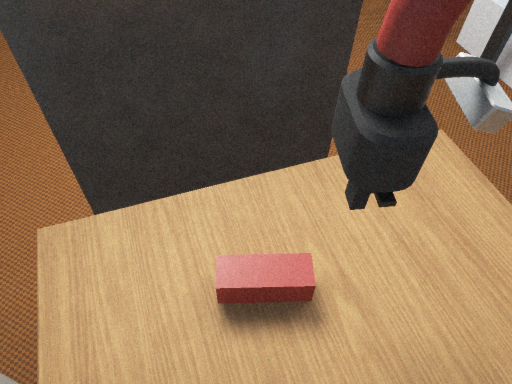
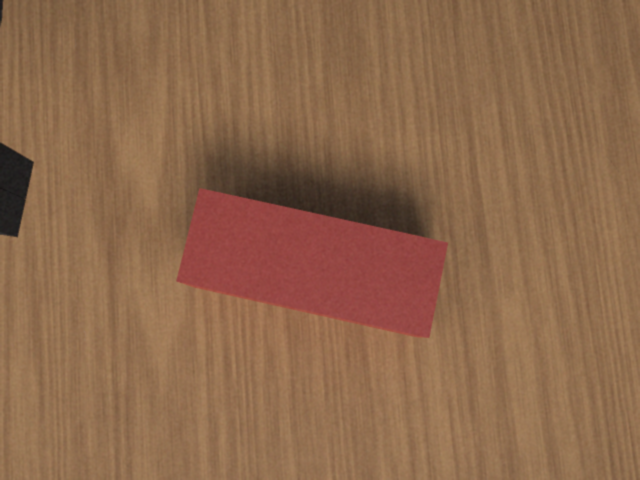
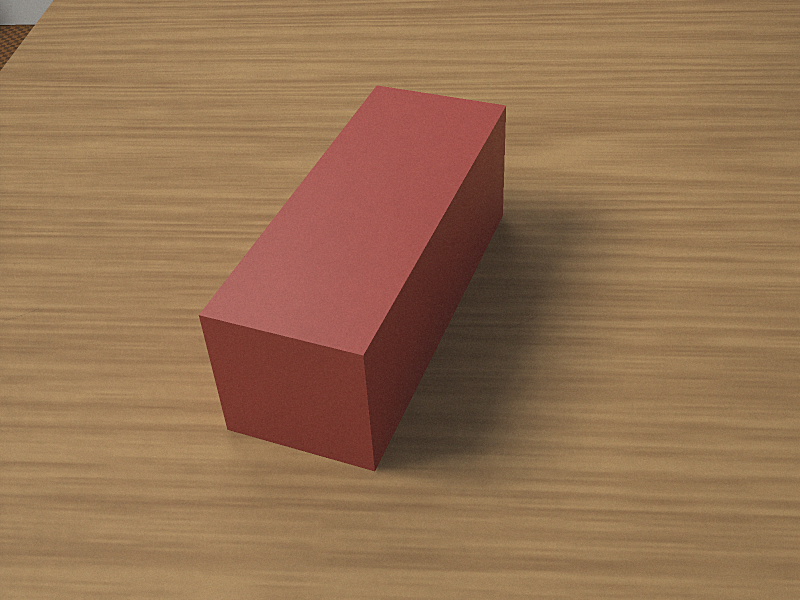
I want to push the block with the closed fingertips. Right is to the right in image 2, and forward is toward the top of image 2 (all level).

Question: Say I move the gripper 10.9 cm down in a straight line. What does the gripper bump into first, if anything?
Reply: Nothing
